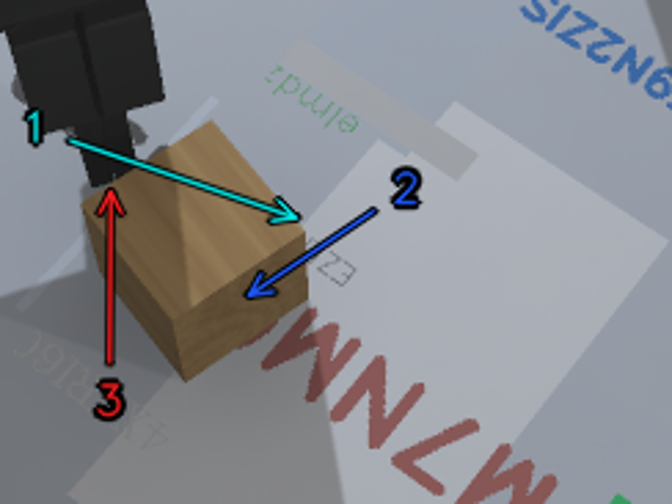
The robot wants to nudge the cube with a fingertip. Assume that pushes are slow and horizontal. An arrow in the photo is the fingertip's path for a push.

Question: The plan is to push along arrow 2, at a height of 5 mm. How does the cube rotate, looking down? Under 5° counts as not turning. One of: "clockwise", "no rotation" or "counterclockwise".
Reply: clockwise
